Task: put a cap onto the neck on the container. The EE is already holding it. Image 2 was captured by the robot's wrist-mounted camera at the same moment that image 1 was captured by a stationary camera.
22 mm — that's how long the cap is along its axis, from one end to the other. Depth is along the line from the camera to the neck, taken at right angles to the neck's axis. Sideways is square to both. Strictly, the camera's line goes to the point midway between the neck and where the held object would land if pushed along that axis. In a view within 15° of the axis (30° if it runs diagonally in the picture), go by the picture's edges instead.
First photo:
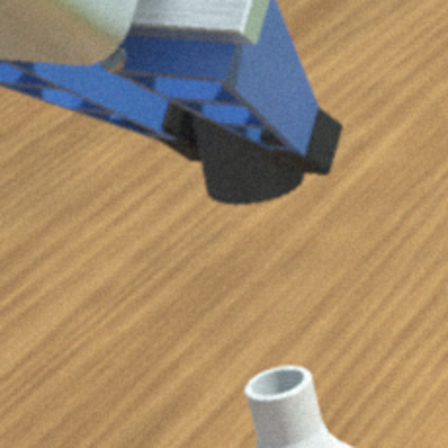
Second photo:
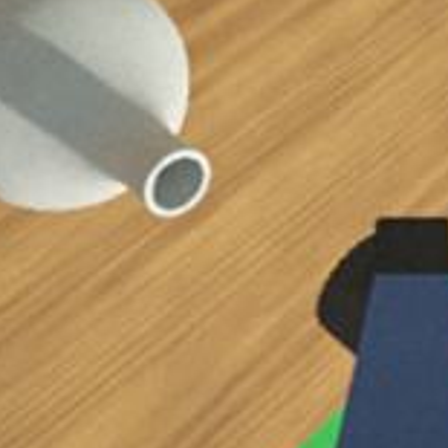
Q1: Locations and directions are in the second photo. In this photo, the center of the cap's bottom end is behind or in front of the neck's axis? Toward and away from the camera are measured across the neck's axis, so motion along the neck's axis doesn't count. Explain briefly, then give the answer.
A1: The second photo: leading end at (361, 280), neck at (178, 184)
The first photo: leading end at (255, 184), neck at (277, 382)
Let g be the gap along the axis, d the offset away from the second photo's camera, and s the offset downward in the second photo
s ≈ -7.6 mm
In the second photo it looks 34.2 mm out along the axis: 0.71 g + 0.7 d + 0.02 s = 34.2
In the first photo it looks 42.8 mm out along the axis: 0.9 g - 0.12 d - 0.42 s = 42.8
Solving: g = 44.5 mm, d = 3.9 mm
Answer: behind
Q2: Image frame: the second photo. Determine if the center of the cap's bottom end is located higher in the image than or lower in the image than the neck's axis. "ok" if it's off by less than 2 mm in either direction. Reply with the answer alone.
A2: higher
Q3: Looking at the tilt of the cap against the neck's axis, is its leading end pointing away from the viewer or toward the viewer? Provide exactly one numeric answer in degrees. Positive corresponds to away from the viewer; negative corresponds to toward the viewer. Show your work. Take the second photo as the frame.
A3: If it were straight, the cap would be seen about 60° from end-on
It's seen about 63° from end-on
Its rear end leans 63 - 60 = 3° away from the viewer, so its leading end points toward the viewer
Answer: -3
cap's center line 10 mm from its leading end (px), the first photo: (248, 142)
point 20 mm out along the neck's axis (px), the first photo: (257, 302)
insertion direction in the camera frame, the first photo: [0.18, 0.92, 0.36]
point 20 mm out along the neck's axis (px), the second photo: (238, 234)
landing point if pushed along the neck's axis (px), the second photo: (213, 163)
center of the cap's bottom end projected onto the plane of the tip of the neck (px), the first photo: (299, 364)
